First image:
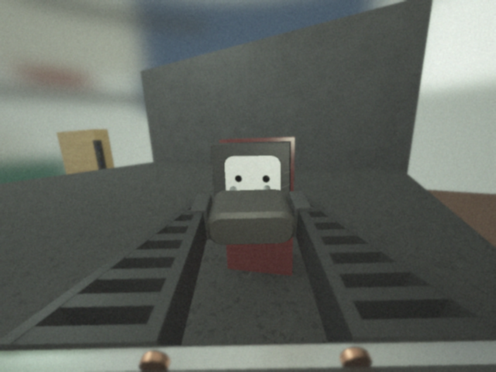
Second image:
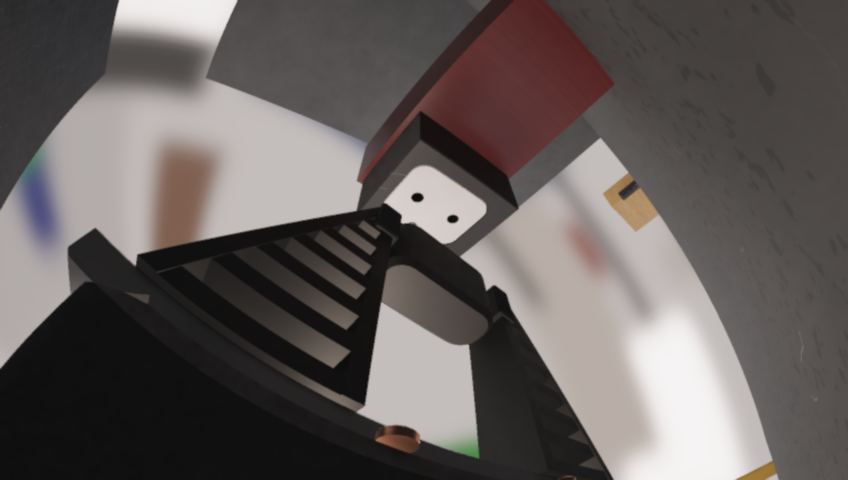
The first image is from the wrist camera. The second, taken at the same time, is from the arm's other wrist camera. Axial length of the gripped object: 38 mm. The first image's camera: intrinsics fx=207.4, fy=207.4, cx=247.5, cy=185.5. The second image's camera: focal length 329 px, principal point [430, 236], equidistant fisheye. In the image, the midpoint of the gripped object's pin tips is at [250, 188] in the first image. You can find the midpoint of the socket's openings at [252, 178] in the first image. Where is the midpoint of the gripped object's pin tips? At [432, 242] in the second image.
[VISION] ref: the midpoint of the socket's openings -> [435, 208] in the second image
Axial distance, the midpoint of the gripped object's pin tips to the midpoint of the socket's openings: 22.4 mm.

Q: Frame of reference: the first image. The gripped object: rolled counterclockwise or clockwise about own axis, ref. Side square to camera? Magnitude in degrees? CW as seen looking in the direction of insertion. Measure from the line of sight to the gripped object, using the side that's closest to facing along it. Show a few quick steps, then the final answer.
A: Across its tip, its midline runs from [229, 189] to [270, 188]
Square to the camera, that would run from [229, 189] to [270, 188]
So it's rolled about 0°
Answer: 0 degrees
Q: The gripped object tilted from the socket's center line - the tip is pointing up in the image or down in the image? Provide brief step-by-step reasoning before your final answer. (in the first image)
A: Tip at [250, 188]
30 mm back along its center line: [250, 219]
If it were straight, that would be at [235, 205]
The difference has a component of 14.2 px down in the image
At about 2.15 px/mm, that's 14.2 / 2.15 = 6.6 mm
Its back end leans asin(6.6 / 30) = 13° that way, so its tip points up in the image
Answer: up
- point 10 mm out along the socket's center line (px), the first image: [248, 182]
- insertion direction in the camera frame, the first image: [0.22, -0.23, 0.95]
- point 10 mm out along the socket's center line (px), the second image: [436, 224]
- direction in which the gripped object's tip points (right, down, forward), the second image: [0.00, -0.45, 0.89]
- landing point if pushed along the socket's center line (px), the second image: [431, 203]
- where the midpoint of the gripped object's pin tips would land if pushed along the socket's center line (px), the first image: [256, 180]
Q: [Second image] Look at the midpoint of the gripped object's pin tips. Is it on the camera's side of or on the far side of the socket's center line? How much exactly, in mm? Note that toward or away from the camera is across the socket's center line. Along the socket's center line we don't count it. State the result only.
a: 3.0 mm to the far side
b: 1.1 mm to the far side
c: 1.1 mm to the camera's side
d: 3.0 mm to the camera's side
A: d
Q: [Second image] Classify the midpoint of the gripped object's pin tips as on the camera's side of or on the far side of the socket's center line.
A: camera's side
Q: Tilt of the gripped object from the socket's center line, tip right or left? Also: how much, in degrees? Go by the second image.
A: 0 degrees
